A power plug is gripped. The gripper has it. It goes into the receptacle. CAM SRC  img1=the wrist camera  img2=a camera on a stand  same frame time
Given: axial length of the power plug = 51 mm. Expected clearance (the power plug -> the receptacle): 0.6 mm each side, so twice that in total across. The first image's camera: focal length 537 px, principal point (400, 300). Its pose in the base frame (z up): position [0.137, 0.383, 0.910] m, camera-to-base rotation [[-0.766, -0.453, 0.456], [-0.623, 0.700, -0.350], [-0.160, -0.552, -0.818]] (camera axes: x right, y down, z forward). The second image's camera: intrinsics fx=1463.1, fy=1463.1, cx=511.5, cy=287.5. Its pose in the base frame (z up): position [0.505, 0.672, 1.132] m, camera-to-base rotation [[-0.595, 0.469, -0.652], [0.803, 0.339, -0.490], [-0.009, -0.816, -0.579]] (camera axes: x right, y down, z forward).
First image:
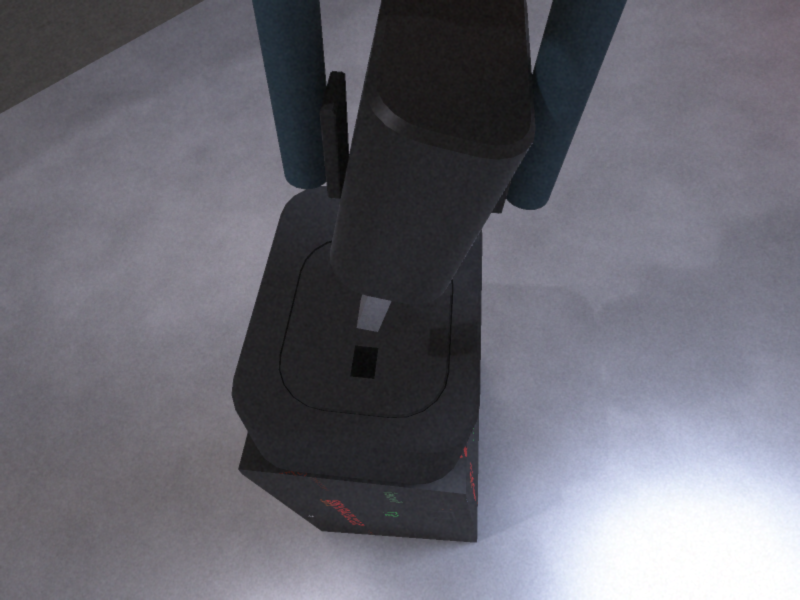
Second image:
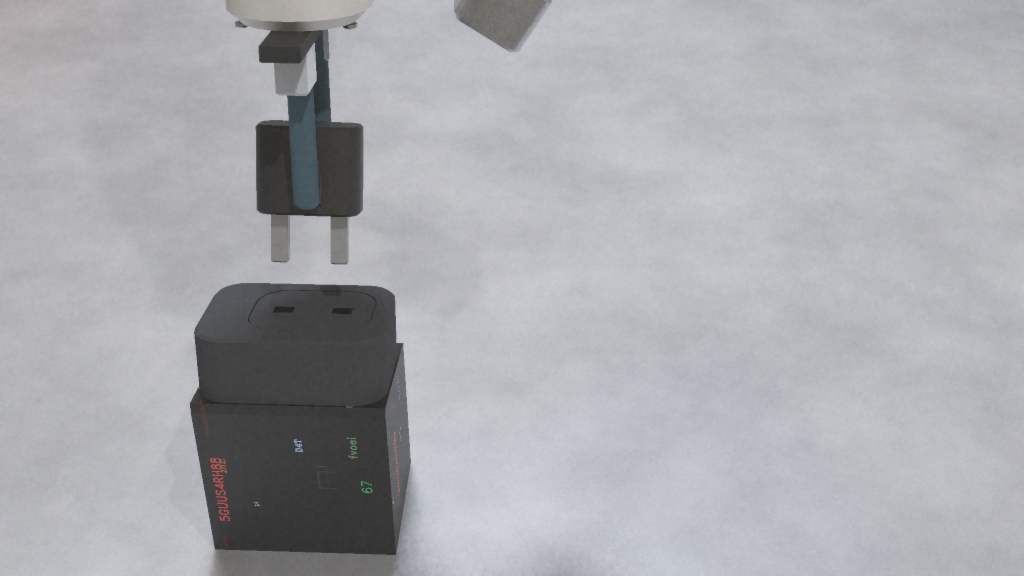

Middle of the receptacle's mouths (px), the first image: (370, 318)
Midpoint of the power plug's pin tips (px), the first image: (375, 268)
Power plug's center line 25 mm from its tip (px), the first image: (405, 182)
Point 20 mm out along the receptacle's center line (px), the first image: (370, 266)
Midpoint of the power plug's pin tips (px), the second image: (310, 262)
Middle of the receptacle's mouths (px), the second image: (313, 310)
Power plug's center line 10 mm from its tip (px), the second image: (310, 235)
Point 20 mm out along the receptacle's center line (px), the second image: (310, 260)
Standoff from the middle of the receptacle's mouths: 19 mm
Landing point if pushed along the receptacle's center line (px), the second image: (312, 309)
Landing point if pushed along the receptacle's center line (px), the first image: (375, 317)
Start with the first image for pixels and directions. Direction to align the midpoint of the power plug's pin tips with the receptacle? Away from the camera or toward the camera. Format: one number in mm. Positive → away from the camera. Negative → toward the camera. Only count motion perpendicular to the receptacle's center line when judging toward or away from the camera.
0
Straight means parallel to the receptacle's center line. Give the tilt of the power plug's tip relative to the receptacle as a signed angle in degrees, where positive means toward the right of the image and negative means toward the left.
-10.9°
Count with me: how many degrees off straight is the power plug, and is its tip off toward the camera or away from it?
2.4 degrees, away from the camera.
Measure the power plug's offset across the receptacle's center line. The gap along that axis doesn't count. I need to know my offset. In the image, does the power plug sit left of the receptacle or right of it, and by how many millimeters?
Right of it, 1 mm
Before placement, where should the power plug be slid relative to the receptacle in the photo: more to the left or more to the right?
It should be slid more to the left.
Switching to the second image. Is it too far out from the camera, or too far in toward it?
Too far out from the camera, 1 mm.
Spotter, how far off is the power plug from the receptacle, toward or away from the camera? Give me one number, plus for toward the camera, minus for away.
-1 mm
